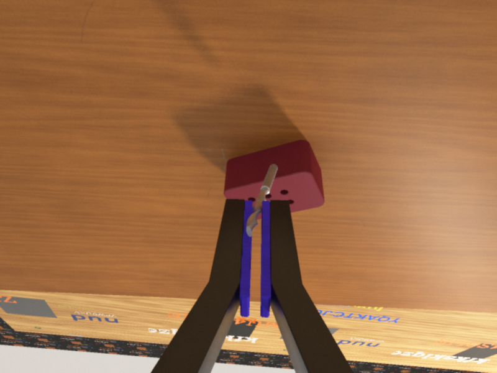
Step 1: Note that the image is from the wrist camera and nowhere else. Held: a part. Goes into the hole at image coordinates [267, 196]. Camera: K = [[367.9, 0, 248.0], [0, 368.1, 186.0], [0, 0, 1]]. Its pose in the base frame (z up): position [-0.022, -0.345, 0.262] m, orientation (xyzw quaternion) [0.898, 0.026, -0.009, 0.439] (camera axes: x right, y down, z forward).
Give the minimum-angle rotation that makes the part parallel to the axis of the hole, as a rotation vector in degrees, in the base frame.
[28, 11, 0]
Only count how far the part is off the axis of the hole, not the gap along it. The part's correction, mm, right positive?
-2 mm
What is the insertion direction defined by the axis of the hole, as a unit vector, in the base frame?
[0.00, 0.00, -1.00]
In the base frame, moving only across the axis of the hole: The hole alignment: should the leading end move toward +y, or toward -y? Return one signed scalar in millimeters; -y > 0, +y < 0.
22
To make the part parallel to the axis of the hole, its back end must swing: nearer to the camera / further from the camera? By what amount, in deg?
further, 29°
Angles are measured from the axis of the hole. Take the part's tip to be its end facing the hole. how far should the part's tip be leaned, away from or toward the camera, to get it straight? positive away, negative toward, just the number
-29°
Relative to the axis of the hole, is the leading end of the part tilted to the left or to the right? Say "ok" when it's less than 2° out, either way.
right
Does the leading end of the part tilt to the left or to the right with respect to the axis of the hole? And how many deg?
right, 8°
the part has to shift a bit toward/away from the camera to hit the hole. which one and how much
away, 22 mm
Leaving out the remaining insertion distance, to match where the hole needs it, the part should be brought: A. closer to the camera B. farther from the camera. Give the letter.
B
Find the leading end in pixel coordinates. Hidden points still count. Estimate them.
(273, 167)
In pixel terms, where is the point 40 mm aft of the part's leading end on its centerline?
(255, 215)
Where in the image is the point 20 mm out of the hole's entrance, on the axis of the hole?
(267, 236)
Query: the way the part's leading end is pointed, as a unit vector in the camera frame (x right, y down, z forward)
[0.19, -0.38, 0.90]
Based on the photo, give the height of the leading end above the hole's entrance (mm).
3 mm
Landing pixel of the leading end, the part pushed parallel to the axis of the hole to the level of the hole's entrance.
(273, 162)
